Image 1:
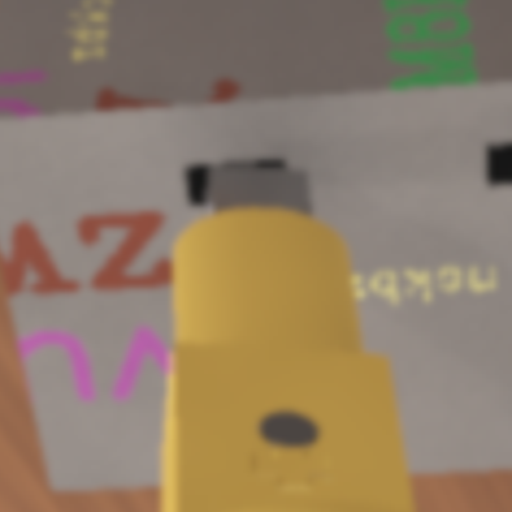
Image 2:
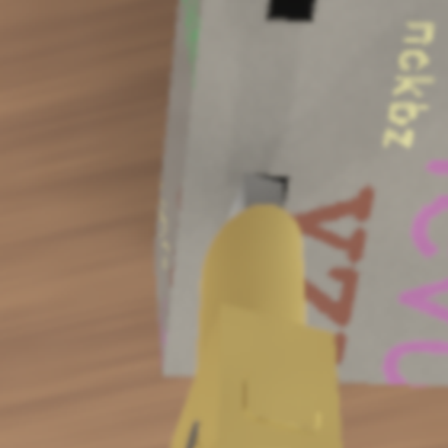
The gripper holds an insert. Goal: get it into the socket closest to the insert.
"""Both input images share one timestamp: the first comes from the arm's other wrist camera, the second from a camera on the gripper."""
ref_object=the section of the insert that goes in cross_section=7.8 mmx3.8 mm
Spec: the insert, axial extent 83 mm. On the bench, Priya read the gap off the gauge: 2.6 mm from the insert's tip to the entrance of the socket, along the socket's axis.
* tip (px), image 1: (255, 186)
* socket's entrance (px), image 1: (236, 182)
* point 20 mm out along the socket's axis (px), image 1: (230, 340)
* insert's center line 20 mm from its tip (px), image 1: (267, 326)
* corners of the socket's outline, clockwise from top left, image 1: (183, 165), (284, 158), (288, 199), (188, 206)
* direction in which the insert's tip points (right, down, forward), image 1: [0.00, -0.59, 0.81]
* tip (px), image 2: (251, 210)
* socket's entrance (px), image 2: (262, 211)
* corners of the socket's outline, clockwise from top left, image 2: (245, 174), (289, 176), (278, 247), (235, 245)
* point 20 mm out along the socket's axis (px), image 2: (282, 338)
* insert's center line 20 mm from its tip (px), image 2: (250, 326)
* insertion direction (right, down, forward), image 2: [-0.02, -0.62, 0.78]
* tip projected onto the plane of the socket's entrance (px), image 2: (249, 195)
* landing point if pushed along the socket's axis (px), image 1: (256, 166)
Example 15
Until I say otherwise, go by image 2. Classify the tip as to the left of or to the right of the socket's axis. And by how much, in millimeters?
1.0 mm left
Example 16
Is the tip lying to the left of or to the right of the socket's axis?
left
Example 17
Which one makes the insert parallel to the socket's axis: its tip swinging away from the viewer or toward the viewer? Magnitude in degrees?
5 deg toward
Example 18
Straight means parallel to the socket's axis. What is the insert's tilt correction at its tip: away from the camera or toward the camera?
The tip needs 5° toward the camera.
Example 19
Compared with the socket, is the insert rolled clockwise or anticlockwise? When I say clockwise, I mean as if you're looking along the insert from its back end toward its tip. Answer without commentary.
clockwise
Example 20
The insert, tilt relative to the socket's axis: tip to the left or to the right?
right
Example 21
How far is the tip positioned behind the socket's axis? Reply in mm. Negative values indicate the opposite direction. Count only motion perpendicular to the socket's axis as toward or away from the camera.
-2.1
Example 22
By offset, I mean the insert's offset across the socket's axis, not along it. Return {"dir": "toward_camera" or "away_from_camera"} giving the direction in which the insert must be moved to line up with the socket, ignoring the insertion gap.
{"dir": "away_from_camera"}
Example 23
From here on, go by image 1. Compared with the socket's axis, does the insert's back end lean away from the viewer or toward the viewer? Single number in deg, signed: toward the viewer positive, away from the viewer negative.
6
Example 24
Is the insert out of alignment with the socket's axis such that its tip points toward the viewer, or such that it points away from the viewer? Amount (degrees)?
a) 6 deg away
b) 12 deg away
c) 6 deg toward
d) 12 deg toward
a
